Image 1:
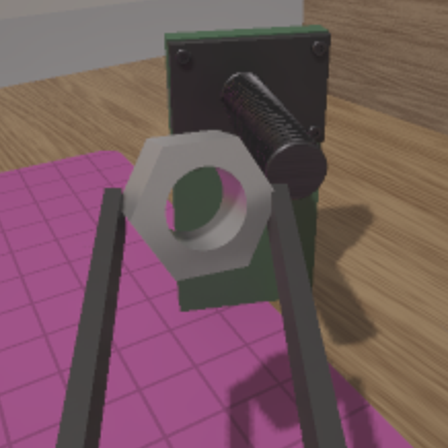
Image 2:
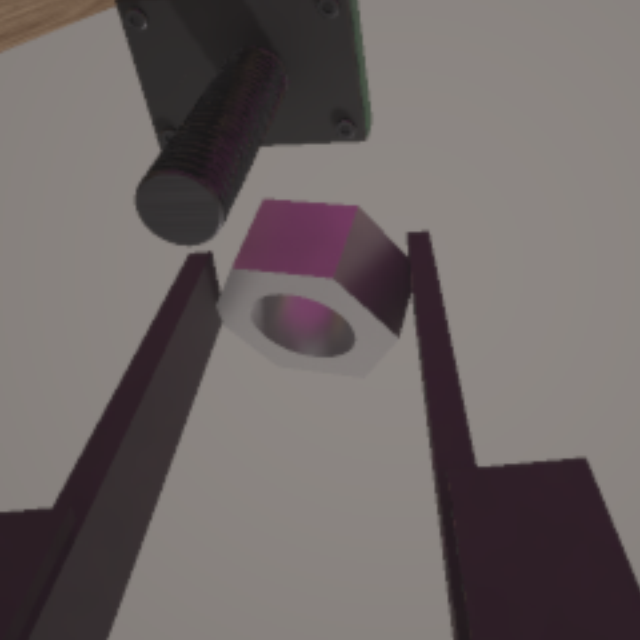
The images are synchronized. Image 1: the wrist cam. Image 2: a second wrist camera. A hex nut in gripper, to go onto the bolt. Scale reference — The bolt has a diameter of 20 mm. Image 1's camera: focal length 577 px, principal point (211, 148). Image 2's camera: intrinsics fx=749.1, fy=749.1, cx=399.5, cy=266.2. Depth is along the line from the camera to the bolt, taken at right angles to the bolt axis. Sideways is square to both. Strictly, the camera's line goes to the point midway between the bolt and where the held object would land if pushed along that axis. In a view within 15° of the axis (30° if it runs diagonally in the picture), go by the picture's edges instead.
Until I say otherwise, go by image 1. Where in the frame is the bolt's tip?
(297, 172)
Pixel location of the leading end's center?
(186, 194)
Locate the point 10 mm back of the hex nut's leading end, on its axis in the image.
(198, 202)
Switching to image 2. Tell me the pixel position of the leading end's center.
(327, 257)
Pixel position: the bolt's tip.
(178, 210)
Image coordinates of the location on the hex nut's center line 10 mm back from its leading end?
(313, 297)
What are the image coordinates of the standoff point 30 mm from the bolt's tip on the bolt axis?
(127, 297)
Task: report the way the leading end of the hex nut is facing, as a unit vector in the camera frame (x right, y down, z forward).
[0.22, -0.77, 0.60]
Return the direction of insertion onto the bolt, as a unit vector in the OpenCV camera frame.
[0.07, -0.59, 0.80]
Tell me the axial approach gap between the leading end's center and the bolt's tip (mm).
13.8
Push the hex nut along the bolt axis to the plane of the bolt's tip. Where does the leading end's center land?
(337, 219)
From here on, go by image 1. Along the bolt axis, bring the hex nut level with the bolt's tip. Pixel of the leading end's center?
(181, 171)
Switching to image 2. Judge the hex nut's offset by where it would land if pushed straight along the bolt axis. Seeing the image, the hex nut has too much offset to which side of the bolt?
The right
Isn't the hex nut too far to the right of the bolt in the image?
Yes
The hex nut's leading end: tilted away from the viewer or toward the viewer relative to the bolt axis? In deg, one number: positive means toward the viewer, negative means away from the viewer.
18
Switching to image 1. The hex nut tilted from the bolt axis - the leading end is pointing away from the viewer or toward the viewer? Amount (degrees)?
10 degrees away
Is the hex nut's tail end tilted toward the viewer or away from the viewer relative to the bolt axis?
toward
